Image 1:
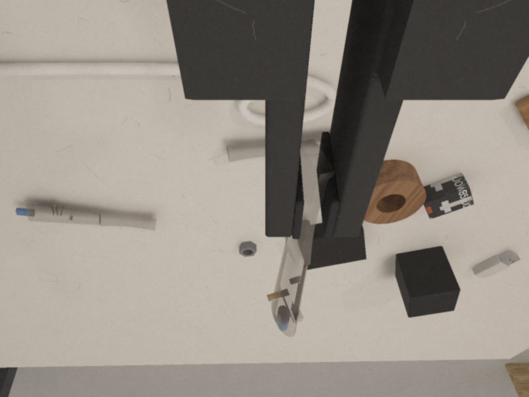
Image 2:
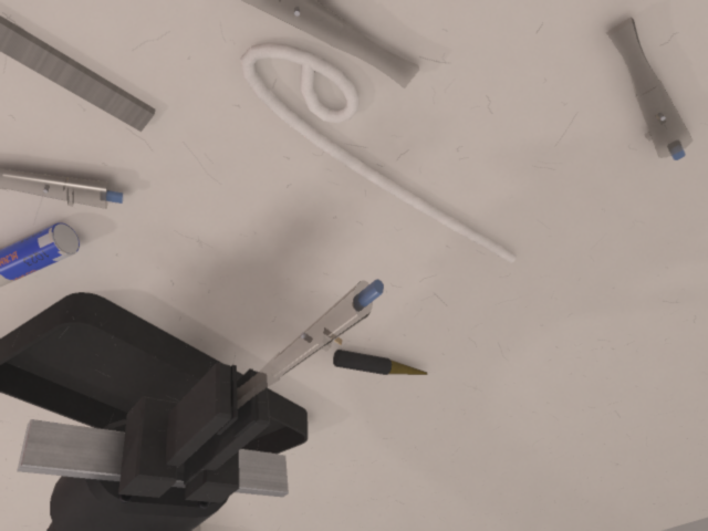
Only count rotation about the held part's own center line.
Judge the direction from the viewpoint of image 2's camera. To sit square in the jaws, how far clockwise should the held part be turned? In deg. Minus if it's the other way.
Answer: -20.6
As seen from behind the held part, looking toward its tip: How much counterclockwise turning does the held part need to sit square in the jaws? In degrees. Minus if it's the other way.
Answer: -20.6
